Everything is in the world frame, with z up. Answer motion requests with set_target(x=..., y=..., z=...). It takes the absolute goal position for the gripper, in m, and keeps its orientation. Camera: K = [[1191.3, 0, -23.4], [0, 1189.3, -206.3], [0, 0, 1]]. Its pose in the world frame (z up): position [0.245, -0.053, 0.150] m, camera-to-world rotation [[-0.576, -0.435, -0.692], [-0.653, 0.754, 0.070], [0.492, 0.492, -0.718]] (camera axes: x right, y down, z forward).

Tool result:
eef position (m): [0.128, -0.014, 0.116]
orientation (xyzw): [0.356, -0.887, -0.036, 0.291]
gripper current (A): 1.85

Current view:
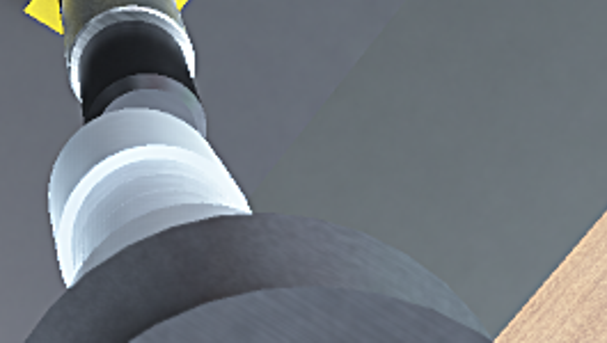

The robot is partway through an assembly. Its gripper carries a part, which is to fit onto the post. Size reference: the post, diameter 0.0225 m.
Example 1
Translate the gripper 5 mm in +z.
set_target(x=0.128, y=-0.014, z=0.121)
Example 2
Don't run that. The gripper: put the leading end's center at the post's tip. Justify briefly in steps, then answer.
Now at [0.128, -0.014, 0.116]
Move by [-0.023, -0.003, -0.019]
x: 0.128 - 0.023 = 0.105
y: -0.014 - 0.003 = -0.017
z: 0.116 - 0.019 = 0.097
Answer: set_target(x=0.105, y=-0.017, z=0.097)
